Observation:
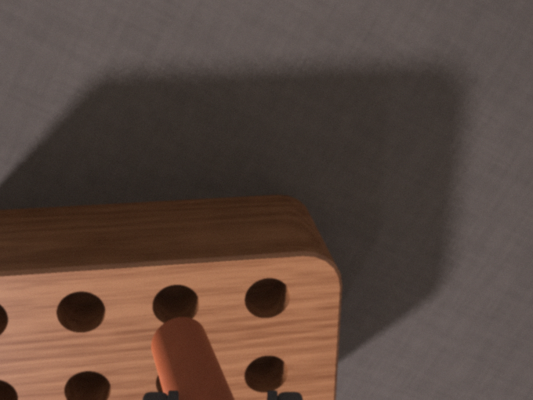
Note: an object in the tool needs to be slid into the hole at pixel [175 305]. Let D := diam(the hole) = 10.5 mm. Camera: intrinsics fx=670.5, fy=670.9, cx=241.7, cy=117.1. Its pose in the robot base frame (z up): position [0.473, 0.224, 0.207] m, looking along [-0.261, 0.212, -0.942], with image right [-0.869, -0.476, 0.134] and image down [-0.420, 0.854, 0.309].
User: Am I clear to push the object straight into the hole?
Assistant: Not yet. Tilt the object's rear end 9° left and 3° away from the camera, pivoting on its tip. Shift the object 9.6 mm away from the camera. Then guide it straight in.
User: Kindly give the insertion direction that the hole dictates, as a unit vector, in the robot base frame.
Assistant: [0.00, 0.00, -1.00]
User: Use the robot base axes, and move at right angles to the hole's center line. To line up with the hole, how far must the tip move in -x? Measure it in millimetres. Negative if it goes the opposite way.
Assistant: 4.8
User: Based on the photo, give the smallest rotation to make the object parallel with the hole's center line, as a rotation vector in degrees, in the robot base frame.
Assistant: [-7, 6, 0]
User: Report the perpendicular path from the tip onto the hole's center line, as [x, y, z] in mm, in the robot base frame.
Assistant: [-4.8, 8.3, 0.0]
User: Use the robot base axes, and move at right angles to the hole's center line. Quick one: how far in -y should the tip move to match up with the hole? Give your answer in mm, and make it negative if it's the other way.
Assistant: -8.3
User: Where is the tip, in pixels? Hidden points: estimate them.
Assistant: (179, 342)
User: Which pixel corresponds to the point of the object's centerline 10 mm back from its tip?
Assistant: (190, 375)
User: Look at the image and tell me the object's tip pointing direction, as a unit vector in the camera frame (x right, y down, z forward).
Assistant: [-0.28, -0.25, 0.93]
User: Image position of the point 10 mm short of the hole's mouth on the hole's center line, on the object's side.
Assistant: (177, 332)
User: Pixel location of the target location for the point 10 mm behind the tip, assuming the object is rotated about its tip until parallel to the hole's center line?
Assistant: (181, 379)
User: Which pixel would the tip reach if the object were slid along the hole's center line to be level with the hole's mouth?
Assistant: (173, 267)
